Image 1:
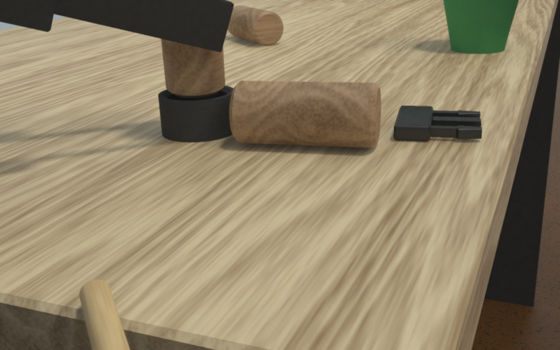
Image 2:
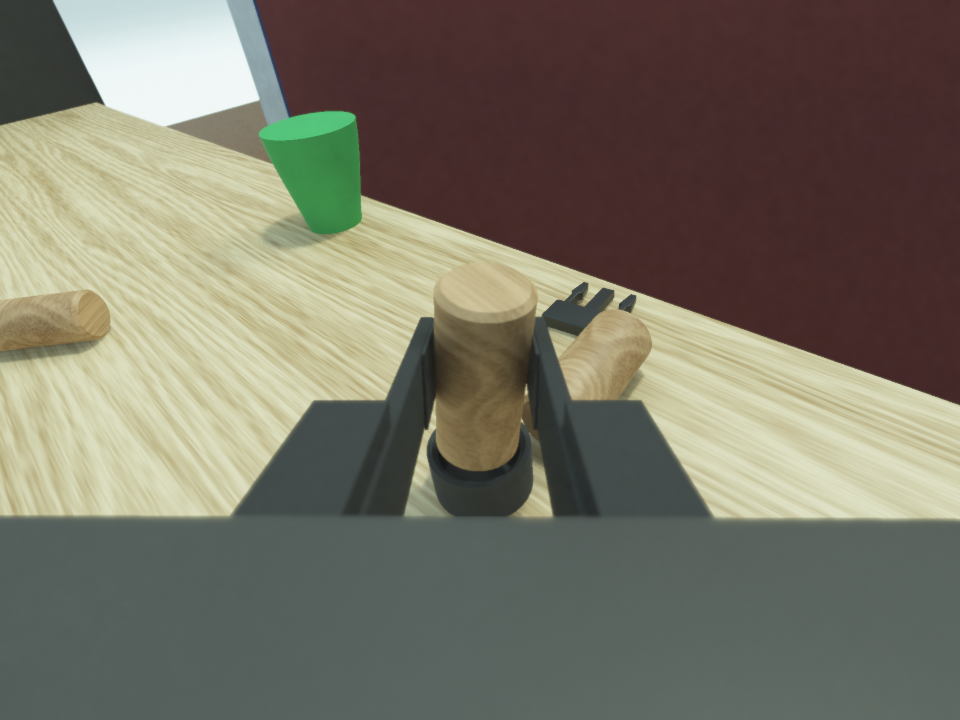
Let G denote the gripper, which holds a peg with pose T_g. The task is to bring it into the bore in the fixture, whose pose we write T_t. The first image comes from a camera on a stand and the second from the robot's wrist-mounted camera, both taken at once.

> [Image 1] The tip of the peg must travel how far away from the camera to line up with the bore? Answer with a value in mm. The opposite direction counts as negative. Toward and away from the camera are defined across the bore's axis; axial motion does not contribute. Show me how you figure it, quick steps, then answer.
Image 1: lower end at [196, 88], bore at [196, 92]
Image 2: lower end at [477, 441], bore at [478, 444]
Let g be the gap along the axis, d the offset away from image 1's camera, and s the offset to the right in image 1
s ≈ -0.2 mm
In image 1 it looks 2.0 mm out along the axis: 0.98 g + 0.22 d = 2.0
In image 2 it looks -0.3 mm across the axis (right is positive): -0.93 d + 0.36 s = -0.3
Solving: g = 2.0 mm, d = 0.2 mm
Answer: -0.2

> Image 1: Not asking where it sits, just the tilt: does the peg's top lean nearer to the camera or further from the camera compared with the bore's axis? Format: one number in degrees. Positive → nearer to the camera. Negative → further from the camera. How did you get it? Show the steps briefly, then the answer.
If it were straight, the peg would be seen about 78° from end-on
It's seen about 69° from end-on
Its top leans 78 - 69 = 9° nearer to the camera, so its lower end points further from the camera
Answer: 9

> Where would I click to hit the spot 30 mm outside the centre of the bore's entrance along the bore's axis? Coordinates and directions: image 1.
[191, 32]

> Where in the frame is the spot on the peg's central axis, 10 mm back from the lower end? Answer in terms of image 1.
[194, 69]

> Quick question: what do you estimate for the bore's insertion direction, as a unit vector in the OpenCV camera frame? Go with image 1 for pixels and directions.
[0.04, 0.94, 0.34]

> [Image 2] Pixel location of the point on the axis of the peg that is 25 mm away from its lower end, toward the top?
[479, 392]

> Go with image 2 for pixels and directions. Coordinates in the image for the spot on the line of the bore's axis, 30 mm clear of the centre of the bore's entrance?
[469, 383]

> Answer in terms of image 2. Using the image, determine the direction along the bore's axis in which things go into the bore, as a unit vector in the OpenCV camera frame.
[0.10, 0.77, 0.62]

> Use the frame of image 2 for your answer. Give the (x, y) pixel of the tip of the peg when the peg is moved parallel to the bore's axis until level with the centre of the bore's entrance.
[477, 445]

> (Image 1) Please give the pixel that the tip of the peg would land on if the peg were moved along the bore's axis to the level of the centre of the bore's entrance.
[196, 92]
